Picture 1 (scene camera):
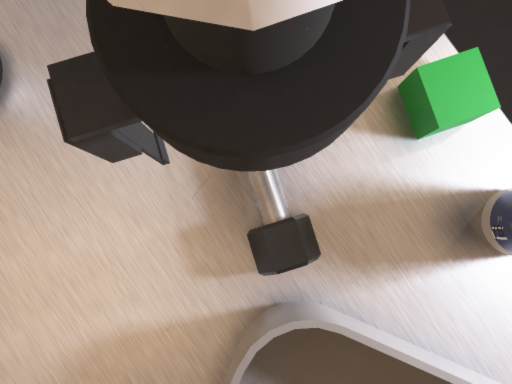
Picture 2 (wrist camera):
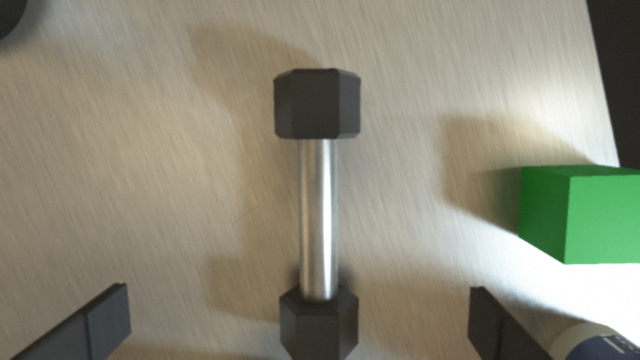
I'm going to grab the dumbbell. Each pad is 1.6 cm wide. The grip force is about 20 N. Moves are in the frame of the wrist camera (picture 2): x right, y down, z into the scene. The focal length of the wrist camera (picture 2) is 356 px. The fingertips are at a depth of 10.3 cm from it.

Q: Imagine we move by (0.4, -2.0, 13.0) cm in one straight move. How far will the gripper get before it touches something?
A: All the way

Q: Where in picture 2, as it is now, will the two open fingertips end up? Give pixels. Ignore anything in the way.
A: (241, 206) and (391, 207)
